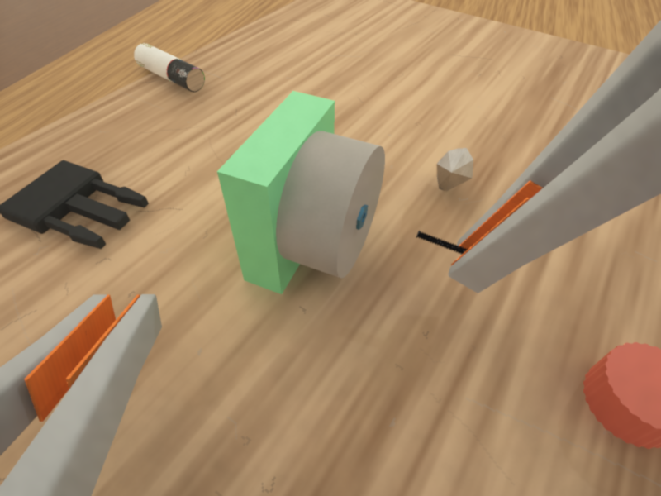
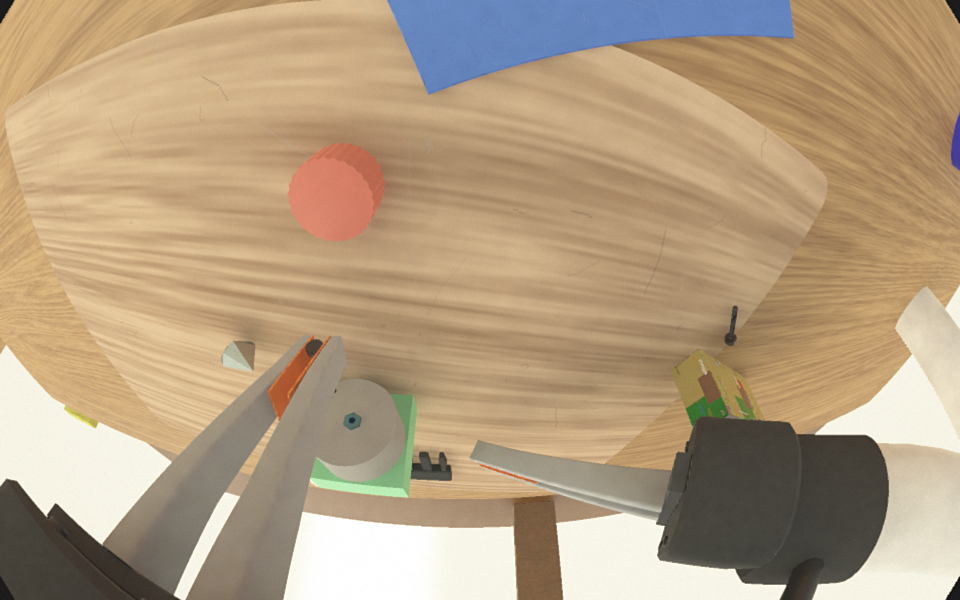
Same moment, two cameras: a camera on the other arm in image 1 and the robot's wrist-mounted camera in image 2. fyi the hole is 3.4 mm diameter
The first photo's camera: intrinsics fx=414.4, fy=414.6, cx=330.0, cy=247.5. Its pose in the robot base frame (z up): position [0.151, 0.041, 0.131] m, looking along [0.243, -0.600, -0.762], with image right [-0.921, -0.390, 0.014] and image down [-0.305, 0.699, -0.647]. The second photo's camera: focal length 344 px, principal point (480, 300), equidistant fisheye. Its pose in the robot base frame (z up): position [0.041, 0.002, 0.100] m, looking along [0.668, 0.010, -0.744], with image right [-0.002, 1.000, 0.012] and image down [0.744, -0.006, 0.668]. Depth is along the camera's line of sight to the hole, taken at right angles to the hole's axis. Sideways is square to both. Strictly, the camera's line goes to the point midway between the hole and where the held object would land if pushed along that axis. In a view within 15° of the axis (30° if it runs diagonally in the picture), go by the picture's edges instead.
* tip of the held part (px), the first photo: (417, 233)
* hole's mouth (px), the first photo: (363, 217)
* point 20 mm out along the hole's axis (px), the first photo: (420, 234)
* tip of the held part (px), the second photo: (333, 391)
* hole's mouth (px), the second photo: (351, 420)
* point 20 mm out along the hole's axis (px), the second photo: (338, 397)
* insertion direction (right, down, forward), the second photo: [0.00, 0.74, 0.67]
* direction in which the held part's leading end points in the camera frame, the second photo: [-0.03, 0.79, 0.62]
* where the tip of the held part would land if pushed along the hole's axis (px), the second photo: (346, 412)
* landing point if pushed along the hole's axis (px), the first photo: (366, 218)
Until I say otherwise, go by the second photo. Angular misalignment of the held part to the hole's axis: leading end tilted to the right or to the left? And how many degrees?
left, 3°
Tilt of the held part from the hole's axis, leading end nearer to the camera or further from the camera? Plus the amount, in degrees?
nearer, 2°
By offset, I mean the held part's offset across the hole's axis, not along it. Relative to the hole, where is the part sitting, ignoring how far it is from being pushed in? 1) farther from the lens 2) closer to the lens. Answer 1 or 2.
1
